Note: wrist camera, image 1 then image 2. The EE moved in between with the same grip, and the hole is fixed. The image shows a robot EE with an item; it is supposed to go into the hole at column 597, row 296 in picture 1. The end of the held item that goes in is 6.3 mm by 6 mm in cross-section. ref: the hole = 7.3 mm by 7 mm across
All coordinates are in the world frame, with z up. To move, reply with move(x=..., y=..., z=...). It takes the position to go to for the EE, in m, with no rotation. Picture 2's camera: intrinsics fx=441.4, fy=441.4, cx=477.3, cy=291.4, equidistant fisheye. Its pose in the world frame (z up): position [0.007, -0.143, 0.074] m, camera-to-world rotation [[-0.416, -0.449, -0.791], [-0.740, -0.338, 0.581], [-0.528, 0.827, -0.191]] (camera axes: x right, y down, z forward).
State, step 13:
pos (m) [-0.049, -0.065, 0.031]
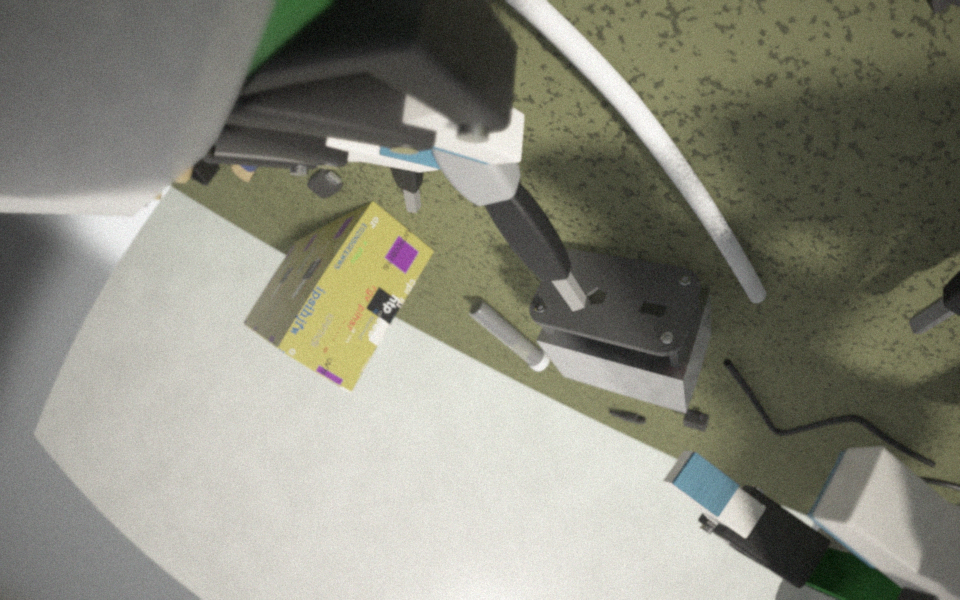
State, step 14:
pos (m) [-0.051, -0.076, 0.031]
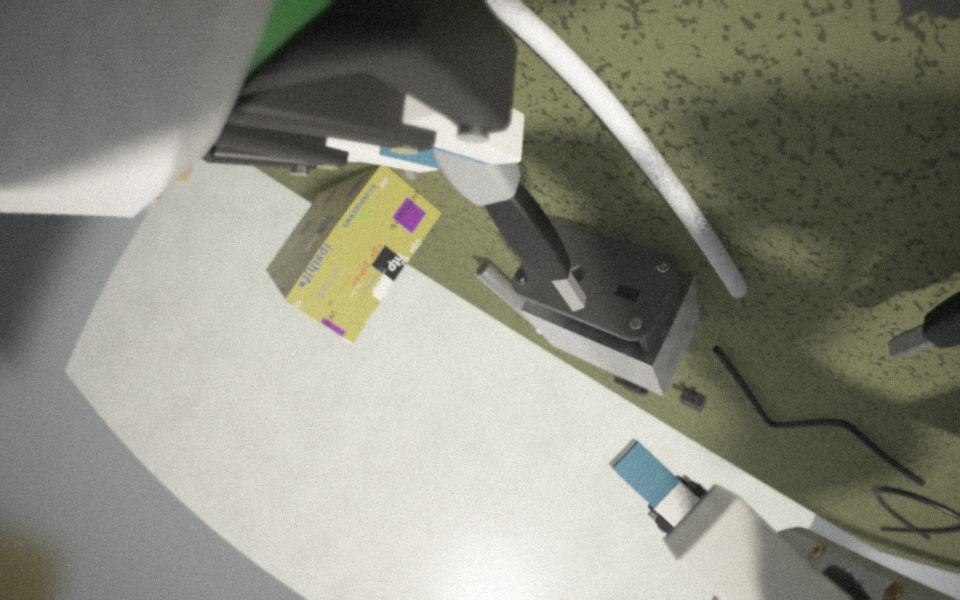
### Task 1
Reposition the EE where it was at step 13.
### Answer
move(x=-0.049, y=-0.065, z=0.031)
